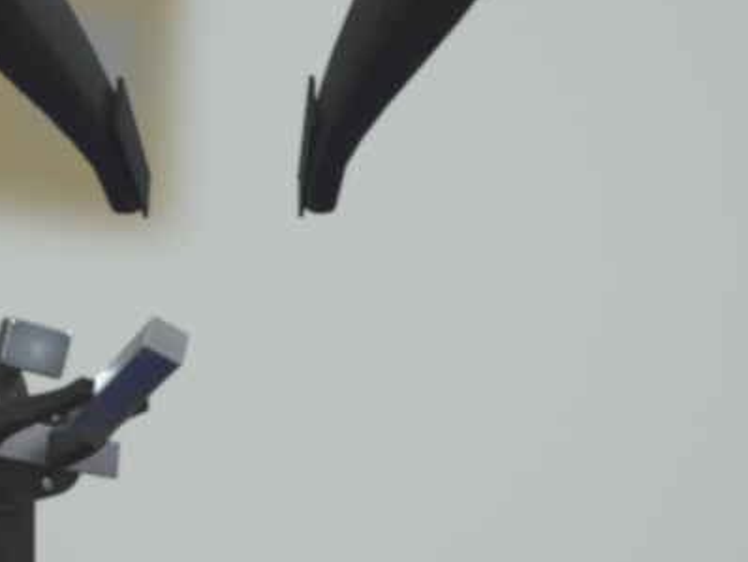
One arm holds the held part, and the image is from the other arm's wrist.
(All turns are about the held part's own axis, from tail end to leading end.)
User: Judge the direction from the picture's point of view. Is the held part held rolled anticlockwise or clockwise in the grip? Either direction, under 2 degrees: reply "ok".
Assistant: clockwise
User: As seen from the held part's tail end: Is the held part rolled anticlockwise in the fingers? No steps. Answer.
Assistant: yes
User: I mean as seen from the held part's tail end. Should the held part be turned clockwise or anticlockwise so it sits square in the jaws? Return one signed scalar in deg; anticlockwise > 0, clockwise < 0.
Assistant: -17
